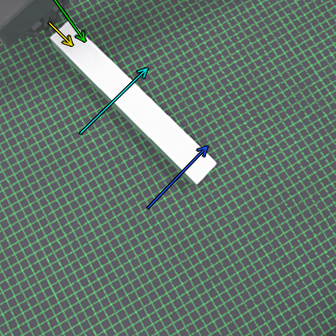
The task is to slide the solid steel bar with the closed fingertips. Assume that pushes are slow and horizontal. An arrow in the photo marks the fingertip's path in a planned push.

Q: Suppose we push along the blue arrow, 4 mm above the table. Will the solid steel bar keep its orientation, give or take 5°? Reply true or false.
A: false
